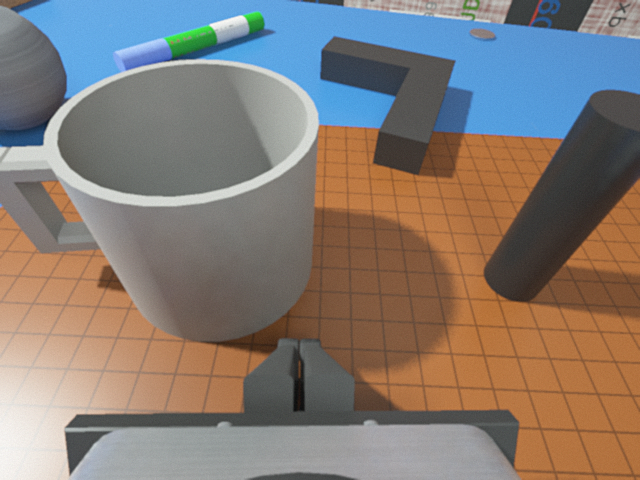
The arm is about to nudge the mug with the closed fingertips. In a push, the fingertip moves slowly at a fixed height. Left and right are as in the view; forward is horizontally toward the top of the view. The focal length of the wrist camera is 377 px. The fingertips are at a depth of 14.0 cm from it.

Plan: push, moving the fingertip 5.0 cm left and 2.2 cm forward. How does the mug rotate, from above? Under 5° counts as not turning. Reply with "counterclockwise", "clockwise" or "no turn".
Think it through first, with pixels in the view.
The push goes from (299, 363) to (178, 308).
In the view, it goes mostly left.
The center of mass is at (198, 214). Projected to the push's height, it's at (208, 248).
The push's line passes below the center of mass.
Pushing left, below the center of mass, turns it clockwise.
Answer: clockwise

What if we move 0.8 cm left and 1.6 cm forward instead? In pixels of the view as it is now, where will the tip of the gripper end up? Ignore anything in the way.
(281, 324)
